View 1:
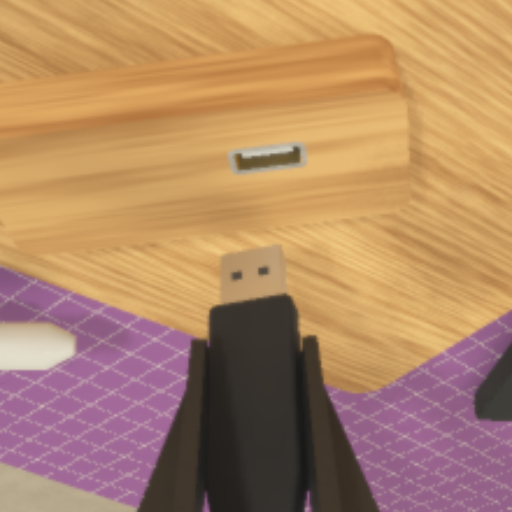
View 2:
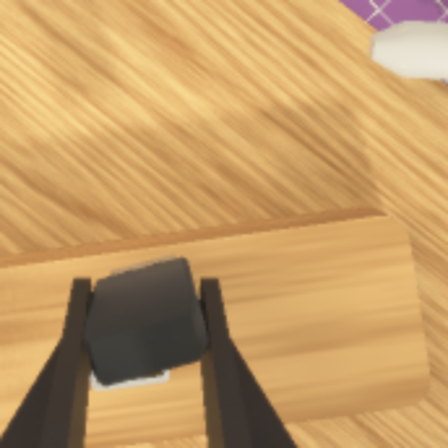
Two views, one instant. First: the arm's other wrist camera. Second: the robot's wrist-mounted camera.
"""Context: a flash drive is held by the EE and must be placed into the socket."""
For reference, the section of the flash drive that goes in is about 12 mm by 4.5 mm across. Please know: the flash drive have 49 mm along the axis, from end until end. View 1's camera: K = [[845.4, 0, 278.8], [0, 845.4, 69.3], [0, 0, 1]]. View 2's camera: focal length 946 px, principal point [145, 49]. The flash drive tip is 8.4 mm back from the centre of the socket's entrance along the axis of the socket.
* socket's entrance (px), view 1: [267, 158]
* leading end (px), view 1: [253, 255]
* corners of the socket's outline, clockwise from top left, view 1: [233, 153], [299, 145], [301, 162], [237, 170]
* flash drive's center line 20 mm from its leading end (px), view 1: [254, 349]
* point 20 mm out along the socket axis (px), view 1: [273, 245]
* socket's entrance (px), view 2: [128, 367]
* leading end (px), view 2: [145, 274]
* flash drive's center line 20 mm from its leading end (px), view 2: [145, 299]
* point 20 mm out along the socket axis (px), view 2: [124, 403]
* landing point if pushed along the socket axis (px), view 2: [146, 265]
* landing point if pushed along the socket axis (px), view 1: [251, 220]
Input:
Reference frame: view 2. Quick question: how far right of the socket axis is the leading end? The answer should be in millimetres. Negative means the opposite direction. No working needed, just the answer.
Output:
3.2
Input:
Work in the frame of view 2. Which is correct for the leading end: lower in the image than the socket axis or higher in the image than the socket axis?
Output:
higher
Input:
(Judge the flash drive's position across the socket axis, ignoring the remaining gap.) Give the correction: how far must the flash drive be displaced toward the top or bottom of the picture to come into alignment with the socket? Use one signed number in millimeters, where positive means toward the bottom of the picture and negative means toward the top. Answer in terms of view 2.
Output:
+18.4 mm
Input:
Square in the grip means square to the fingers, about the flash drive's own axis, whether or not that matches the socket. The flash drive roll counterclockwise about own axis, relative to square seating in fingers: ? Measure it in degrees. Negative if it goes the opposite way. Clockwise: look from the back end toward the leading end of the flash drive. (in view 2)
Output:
15
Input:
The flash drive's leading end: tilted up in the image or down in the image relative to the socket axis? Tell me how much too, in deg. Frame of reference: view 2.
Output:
0 degrees
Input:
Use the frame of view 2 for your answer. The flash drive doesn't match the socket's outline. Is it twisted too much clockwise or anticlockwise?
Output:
anticlockwise
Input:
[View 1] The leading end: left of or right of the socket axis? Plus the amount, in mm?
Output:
3.7 mm left
